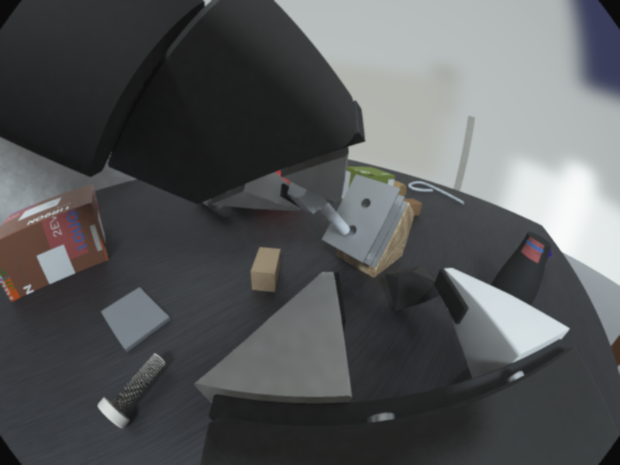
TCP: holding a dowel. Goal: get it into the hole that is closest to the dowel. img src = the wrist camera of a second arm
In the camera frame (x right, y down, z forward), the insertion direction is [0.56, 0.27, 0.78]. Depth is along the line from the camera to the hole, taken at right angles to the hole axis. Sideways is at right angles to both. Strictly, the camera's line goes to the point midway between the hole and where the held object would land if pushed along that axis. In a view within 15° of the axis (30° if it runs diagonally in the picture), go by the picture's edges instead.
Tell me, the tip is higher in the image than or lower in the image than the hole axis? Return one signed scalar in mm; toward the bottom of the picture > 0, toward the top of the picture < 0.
2.8

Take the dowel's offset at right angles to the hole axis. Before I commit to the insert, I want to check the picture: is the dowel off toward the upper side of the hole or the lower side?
It's off toward the lower side in the picture.

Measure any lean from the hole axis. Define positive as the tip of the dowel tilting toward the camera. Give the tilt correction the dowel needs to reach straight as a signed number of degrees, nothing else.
-9

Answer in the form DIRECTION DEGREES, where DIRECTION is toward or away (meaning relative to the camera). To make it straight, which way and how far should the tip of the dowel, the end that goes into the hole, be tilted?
away 9

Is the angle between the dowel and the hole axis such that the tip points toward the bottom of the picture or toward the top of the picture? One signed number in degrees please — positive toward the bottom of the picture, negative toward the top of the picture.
10

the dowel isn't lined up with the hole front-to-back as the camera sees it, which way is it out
back, away from the camera

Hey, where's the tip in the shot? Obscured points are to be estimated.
[345, 230]

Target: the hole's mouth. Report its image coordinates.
[351, 230]

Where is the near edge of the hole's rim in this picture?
[355, 232]

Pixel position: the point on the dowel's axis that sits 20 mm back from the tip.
[332, 215]

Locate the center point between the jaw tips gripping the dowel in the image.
[318, 200]

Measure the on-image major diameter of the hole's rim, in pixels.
11

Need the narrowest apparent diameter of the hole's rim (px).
9

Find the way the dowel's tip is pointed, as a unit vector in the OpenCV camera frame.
[0.55, 0.48, 0.69]

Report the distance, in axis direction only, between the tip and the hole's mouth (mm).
2.0

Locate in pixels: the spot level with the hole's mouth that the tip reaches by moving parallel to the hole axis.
[346, 231]

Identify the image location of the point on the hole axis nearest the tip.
[350, 229]
